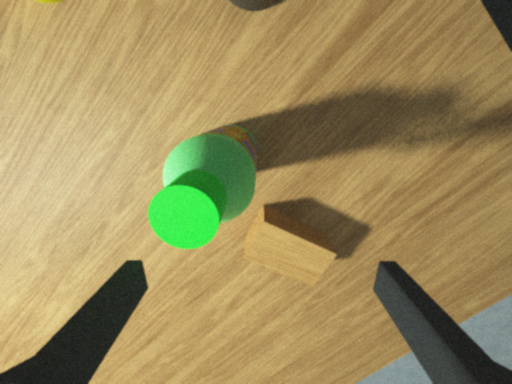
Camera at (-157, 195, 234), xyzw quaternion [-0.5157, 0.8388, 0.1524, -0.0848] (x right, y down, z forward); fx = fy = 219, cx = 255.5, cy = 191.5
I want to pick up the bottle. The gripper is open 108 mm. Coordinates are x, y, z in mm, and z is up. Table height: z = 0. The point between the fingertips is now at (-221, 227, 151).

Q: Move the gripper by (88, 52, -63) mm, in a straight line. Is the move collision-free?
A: No.

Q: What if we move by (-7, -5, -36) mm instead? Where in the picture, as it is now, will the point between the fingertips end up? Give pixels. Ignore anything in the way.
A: (272, 241)

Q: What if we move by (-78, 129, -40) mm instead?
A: (164, 363)
